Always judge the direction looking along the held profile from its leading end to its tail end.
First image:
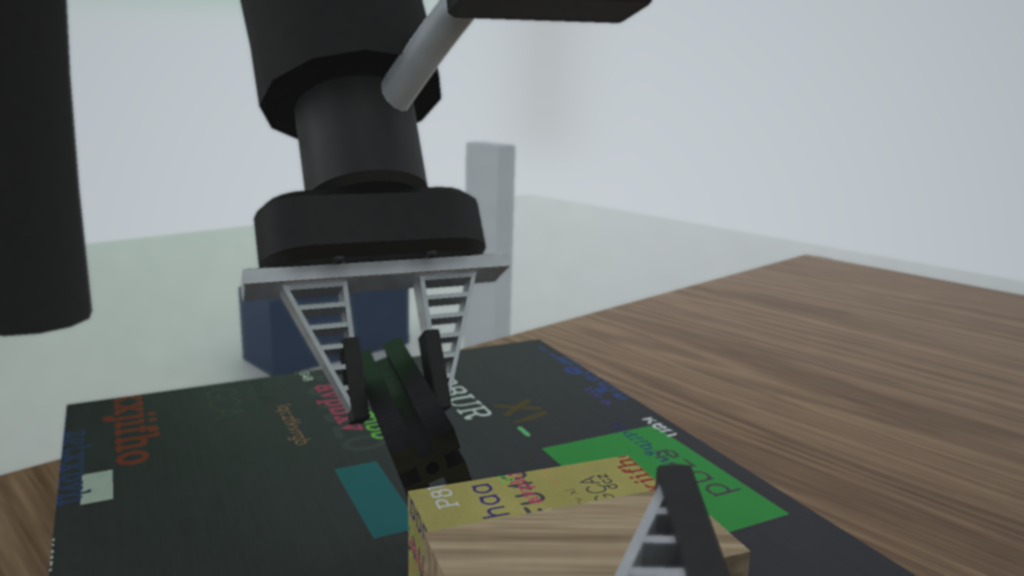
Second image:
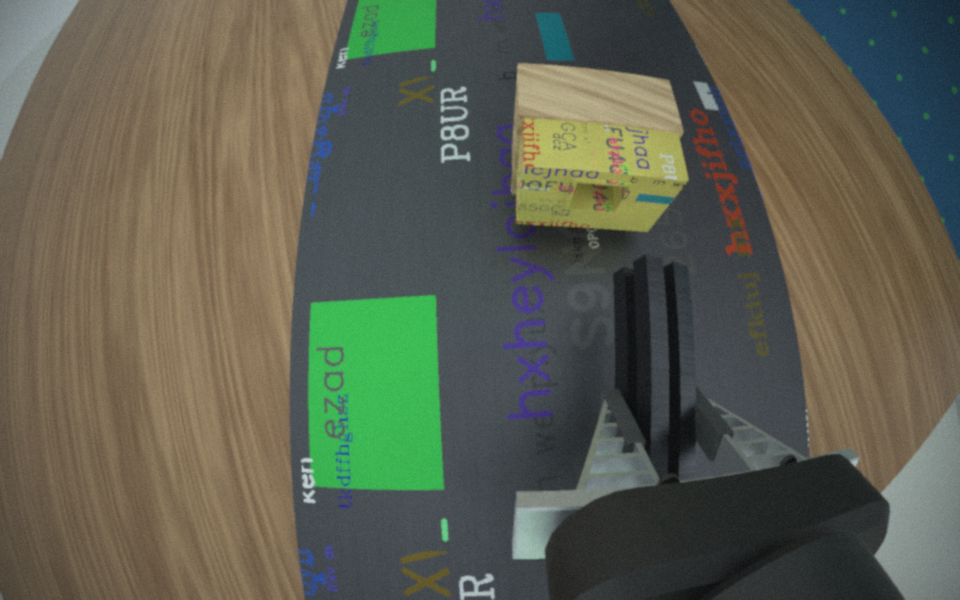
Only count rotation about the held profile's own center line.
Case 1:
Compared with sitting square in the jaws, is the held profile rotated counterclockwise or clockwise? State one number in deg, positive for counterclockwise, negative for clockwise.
+18

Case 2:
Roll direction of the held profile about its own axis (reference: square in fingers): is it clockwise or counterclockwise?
counterclockwise
